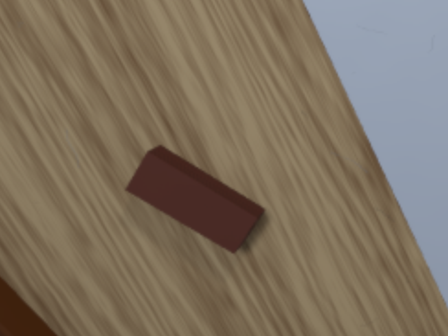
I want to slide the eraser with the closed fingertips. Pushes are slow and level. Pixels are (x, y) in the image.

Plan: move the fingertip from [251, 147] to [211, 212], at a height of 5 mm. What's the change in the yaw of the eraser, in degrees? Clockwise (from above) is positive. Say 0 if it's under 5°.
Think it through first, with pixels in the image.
In the image, it goes mostly down.
The center of mass is at [197, 199].
The push's line passes right of the center of mass.
Pushing down, right of the center of mass, turns it clockwise.
Answer: 36
